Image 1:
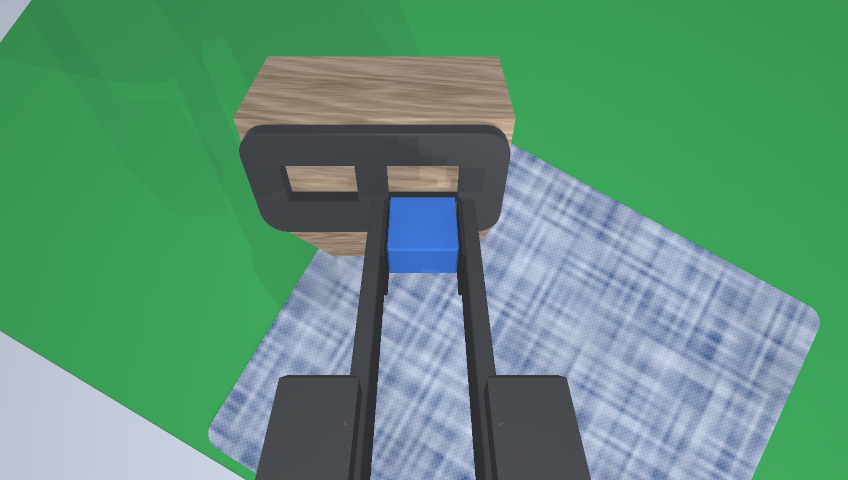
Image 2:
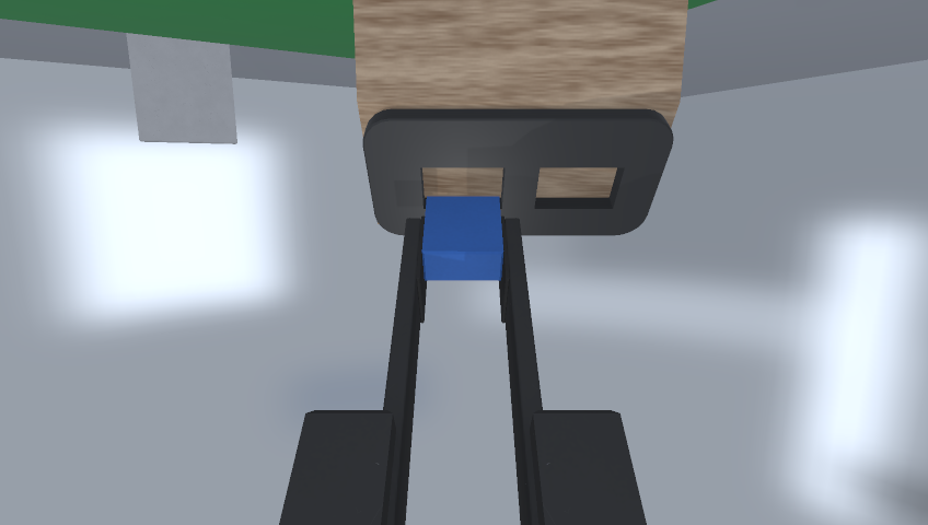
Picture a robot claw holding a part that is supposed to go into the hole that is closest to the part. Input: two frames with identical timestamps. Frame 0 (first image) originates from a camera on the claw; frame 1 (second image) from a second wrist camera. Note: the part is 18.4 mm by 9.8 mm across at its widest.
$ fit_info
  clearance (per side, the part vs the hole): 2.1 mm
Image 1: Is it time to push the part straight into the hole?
Yes. It's lined up and straight, so slide it straight in.
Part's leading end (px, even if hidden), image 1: [422, 209]
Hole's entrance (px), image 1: [423, 184]
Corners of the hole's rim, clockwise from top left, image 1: [385, 166], [460, 166], [458, 201], [388, 201]
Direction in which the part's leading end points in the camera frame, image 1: [0.00, -0.73, 0.69]
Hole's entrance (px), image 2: [462, 189]
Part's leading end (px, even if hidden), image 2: [463, 210]
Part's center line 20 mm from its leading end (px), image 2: [462, 265]
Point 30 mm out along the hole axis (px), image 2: [462, 267]
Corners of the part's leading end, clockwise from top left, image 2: [428, 196], [497, 196], [495, 223], [430, 222]
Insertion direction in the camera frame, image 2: [0.00, -0.72, 0.69]
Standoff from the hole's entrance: 10.2 mm
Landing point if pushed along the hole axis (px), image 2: [463, 186]
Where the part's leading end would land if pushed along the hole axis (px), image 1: [422, 187]
